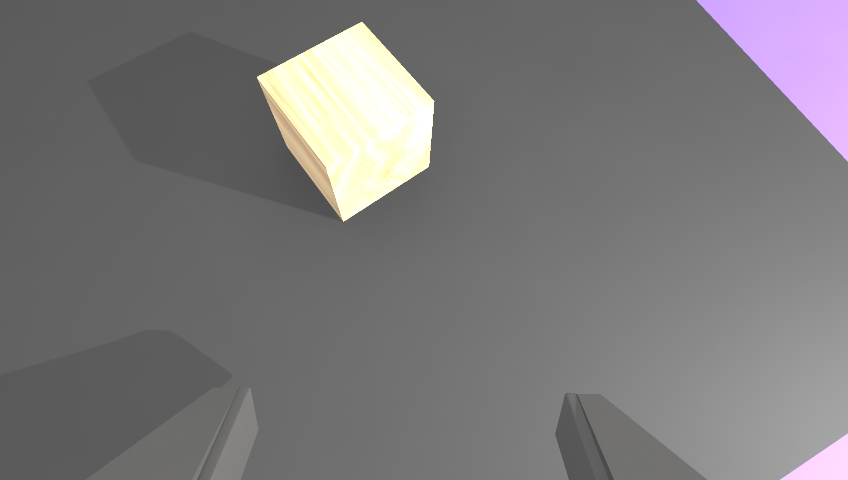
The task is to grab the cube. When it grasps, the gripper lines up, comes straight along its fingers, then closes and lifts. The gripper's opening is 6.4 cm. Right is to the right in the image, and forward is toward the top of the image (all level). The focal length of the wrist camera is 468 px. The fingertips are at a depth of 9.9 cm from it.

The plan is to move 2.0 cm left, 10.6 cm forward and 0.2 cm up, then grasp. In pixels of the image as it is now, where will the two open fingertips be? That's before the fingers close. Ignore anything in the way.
(230, 15) and (453, 23)

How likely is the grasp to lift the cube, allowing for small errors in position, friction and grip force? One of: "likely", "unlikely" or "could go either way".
unlikely

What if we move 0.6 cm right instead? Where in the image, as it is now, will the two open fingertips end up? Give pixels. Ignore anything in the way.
(285, 407) and (589, 413)

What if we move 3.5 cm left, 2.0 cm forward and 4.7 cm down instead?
(195, 346) and (399, 350)

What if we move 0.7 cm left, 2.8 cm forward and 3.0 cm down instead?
(274, 309) and (494, 314)

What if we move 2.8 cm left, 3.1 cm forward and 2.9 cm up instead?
(63, 213) and (431, 223)
